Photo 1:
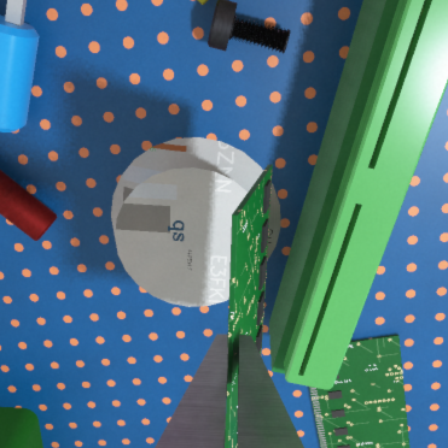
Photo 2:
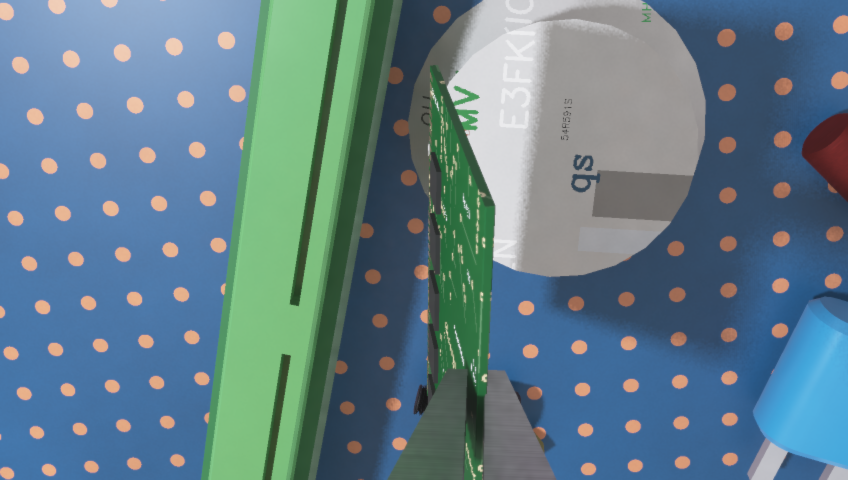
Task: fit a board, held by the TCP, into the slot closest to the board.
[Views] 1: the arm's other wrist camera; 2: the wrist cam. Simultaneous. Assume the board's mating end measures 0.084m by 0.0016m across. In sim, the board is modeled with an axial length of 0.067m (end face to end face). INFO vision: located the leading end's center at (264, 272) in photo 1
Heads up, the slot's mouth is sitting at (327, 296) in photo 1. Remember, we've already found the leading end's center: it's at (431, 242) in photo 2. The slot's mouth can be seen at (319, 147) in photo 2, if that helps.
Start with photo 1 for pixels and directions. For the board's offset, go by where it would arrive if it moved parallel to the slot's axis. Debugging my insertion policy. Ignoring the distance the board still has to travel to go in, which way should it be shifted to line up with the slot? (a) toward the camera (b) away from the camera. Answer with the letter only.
b
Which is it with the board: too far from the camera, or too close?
Too close to the camera, 23.1 mm.
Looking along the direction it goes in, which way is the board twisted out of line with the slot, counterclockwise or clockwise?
It's twisted 11° counterclockwise out of line.
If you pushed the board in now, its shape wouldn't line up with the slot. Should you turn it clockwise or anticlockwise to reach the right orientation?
Turn it clockwise.
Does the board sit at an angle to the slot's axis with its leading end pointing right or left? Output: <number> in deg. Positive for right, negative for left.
8
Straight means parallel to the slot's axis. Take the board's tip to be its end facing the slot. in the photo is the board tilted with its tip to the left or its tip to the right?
right
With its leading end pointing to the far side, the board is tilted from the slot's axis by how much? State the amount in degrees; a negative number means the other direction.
8
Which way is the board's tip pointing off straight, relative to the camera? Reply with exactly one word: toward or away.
away
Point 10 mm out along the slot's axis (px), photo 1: (330, 309)
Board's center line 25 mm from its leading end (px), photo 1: (253, 298)
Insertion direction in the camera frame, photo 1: [0.07, -0.45, 0.89]
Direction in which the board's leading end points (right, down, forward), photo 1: [0.24, -0.34, 0.91]
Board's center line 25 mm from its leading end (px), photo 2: (446, 300)
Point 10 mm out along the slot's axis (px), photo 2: (312, 160)
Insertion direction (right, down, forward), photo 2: [0.06, -0.38, 0.92]
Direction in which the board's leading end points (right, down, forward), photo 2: [-0.12, -0.47, 0.87]
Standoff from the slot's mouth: 13.8 mm
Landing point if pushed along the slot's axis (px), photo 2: (434, 221)
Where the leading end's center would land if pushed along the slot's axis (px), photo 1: (263, 256)
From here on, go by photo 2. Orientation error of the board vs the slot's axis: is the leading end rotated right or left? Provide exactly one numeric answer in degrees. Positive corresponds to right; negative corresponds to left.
-11
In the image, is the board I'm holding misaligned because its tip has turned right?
No
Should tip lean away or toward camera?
away
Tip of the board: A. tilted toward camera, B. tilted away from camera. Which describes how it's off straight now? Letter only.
A
